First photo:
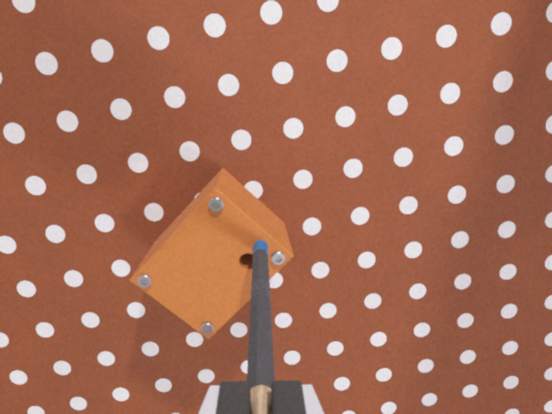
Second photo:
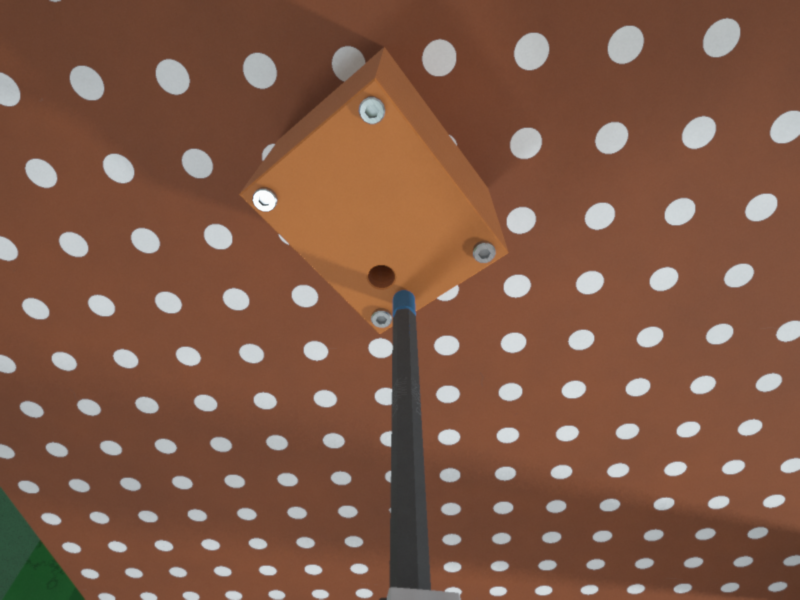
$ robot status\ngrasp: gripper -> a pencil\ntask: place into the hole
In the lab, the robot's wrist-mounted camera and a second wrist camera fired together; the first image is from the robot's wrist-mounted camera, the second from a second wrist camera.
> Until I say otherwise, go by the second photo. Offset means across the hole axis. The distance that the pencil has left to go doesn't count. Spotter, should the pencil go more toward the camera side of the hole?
Yes
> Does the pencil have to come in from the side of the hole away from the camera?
Yes
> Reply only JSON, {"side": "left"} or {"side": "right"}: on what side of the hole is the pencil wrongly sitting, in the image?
{"side": "right"}
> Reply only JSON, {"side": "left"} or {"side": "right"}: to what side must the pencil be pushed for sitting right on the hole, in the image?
{"side": "left"}
